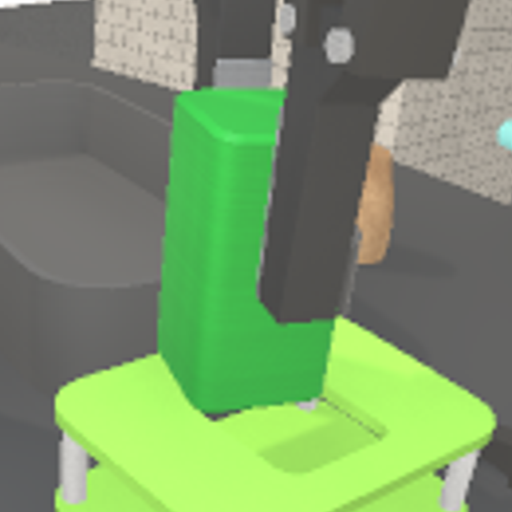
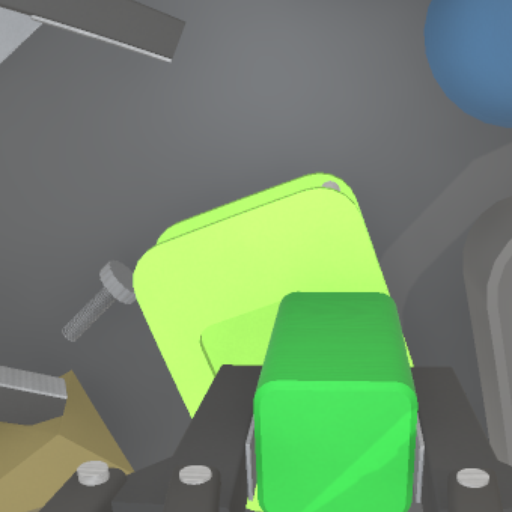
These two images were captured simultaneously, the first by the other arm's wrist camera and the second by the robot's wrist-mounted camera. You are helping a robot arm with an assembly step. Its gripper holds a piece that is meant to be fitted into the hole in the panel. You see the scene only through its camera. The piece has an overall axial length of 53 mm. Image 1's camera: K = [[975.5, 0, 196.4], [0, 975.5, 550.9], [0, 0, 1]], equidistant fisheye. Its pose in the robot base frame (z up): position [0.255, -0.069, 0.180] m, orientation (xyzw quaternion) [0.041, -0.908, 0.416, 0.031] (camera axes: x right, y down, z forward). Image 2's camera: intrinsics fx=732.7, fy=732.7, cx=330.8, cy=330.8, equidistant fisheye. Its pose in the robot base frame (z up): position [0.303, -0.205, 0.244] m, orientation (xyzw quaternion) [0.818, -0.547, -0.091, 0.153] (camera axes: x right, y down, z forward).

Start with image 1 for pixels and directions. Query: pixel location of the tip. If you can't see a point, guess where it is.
[237, 372]

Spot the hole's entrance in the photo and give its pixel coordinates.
[293, 418]

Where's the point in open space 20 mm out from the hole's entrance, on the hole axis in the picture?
[310, 322]

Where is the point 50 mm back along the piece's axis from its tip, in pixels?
[268, 126]

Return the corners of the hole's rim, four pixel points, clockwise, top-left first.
[188, 404], [295, 366], [397, 433], [291, 480]

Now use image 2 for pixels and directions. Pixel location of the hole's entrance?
[269, 364]

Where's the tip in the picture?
[337, 345]

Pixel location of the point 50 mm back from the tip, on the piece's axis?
[335, 449]

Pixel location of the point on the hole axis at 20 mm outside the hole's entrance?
[263, 401]

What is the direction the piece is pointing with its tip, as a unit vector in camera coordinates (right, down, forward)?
[0.02, -0.33, 0.94]

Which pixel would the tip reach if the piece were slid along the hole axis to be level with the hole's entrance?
[337, 344]

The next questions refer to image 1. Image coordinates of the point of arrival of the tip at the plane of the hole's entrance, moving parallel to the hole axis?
[236, 376]

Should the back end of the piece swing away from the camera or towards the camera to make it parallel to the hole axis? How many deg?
Away, 2 deg

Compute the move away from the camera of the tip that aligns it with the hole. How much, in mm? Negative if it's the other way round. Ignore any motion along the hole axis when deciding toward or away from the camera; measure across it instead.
-11.9

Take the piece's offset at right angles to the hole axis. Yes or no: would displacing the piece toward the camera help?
Yes

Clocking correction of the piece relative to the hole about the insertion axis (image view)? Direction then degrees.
CCW 20 deg

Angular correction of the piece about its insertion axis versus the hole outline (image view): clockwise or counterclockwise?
counterclockwise

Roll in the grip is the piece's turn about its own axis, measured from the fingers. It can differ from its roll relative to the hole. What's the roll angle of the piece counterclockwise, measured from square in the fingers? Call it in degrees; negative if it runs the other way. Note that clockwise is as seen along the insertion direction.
0

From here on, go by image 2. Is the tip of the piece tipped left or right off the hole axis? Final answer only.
Right
